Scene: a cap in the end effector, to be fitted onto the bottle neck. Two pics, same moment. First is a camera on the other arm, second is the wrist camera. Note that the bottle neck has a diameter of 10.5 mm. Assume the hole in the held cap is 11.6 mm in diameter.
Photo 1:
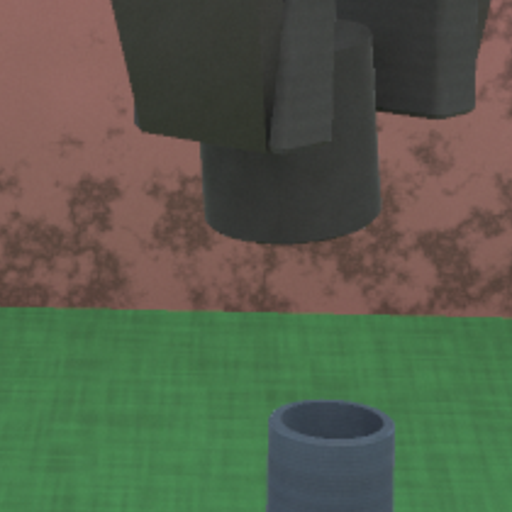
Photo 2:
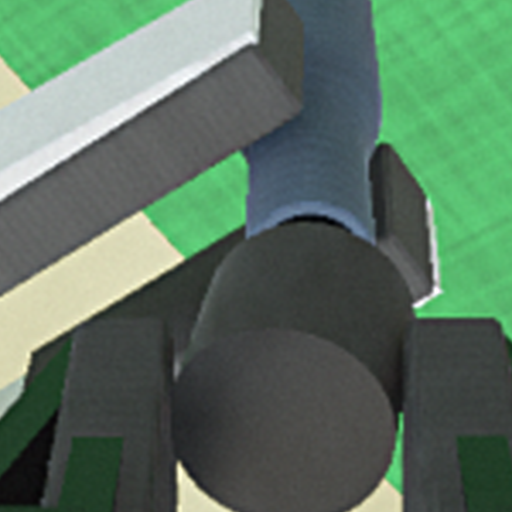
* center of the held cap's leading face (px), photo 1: (292, 214)
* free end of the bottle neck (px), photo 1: (331, 420)
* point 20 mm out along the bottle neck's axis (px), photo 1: (337, 180)
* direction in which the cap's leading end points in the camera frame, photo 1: [0.07, 0.99, 0.12]
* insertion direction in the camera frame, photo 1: [-0.02, 1.00, 0.01]
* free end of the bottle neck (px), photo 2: (310, 262)
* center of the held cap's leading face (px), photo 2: (311, 314)
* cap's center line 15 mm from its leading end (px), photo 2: (281, 426)
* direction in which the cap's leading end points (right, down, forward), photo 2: [0.16, -0.45, 0.88]
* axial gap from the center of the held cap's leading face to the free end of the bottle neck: 16.5 mm
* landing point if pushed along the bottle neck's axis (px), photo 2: (308, 212)
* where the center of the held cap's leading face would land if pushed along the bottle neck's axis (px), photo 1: (288, 407)

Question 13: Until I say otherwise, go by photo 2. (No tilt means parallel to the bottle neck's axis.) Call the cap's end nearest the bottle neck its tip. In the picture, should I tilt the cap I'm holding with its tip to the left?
Yes

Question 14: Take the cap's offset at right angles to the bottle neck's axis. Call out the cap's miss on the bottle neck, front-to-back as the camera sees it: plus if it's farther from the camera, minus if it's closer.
-4.4 mm

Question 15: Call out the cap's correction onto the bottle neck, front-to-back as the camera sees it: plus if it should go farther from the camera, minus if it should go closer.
+4.4 mm

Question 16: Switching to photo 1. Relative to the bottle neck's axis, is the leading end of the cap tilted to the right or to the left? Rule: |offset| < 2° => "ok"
right

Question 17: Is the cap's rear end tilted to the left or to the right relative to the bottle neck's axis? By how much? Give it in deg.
left, 5°

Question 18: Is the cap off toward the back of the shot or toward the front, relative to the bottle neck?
Toward the back

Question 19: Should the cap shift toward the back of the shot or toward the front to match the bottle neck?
Toward the front

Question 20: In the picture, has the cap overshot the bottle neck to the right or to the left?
It has overshot to the left.

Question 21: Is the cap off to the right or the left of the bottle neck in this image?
The left

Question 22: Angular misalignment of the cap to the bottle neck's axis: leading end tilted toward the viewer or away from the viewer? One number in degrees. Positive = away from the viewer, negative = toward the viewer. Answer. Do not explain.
7
